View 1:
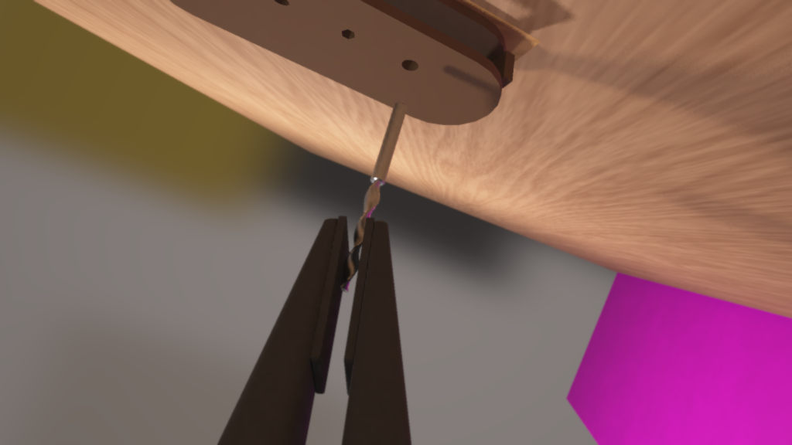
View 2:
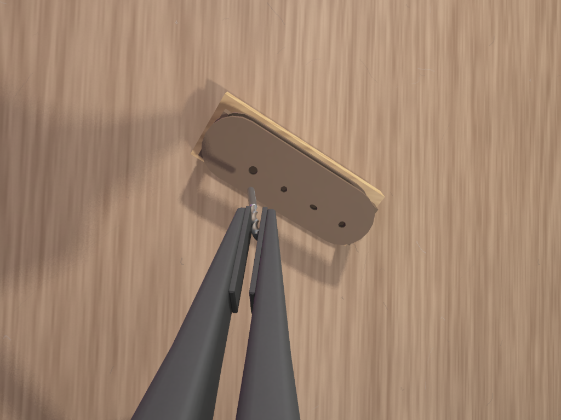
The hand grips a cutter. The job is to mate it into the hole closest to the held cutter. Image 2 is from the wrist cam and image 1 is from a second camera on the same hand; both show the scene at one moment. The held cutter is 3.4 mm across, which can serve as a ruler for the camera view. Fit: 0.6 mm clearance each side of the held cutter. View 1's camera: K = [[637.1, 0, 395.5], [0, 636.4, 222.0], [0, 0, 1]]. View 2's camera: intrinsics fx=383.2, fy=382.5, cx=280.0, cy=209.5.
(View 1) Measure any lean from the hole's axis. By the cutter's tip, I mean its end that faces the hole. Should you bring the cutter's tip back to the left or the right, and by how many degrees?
The left, 6°
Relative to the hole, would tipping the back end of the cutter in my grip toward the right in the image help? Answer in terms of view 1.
Yes
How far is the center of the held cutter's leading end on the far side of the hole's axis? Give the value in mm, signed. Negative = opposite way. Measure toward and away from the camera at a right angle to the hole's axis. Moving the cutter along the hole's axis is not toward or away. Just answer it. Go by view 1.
-4.5
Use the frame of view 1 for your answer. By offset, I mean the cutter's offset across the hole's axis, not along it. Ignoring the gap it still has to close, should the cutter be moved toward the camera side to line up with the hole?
No
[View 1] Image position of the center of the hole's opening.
(410, 65)
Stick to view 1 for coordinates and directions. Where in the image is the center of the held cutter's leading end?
(400, 105)
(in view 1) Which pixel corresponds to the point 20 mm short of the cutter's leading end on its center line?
(379, 175)
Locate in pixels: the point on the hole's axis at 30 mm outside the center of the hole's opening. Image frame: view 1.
(392, 163)
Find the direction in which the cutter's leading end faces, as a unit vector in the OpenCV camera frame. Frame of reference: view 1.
[0.25, -0.88, 0.40]
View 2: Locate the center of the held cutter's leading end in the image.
(250, 190)
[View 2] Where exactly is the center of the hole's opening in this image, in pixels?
(252, 170)
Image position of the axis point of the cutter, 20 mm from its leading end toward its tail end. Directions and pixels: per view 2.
(252, 206)
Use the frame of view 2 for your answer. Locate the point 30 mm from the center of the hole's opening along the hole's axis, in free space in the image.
(249, 190)
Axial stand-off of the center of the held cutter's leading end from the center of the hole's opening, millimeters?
16.2 mm
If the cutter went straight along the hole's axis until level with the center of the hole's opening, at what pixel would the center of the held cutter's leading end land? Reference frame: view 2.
(252, 179)
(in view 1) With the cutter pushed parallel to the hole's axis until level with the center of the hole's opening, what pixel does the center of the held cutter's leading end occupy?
(410, 53)
